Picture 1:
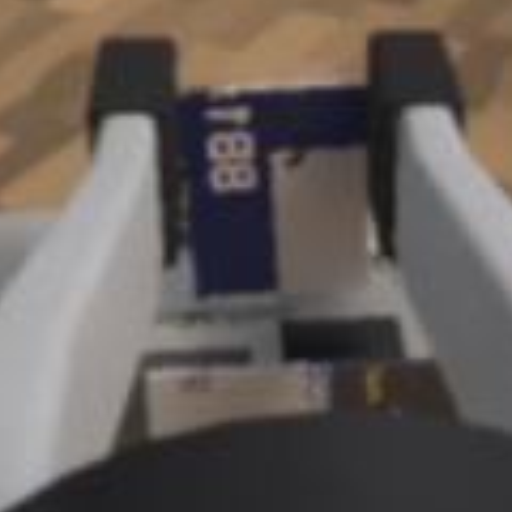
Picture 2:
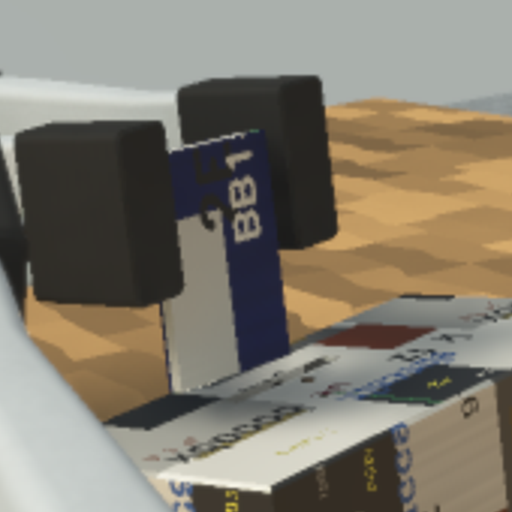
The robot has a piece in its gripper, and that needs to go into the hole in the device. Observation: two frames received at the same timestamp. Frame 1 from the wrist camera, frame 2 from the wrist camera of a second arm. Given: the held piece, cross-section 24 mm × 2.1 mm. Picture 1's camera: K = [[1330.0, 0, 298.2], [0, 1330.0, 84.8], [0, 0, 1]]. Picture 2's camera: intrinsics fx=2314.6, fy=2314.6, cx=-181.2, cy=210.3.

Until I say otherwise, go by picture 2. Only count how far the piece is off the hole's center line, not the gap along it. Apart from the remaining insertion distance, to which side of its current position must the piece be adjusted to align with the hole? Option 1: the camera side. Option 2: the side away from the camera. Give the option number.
2

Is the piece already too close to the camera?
Yes

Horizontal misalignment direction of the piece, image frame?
left

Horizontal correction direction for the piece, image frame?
right

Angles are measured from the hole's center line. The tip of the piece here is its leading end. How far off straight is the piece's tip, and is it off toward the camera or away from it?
2.6°, toward the camera

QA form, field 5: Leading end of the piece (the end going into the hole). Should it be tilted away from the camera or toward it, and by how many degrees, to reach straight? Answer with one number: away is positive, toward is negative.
2.6°
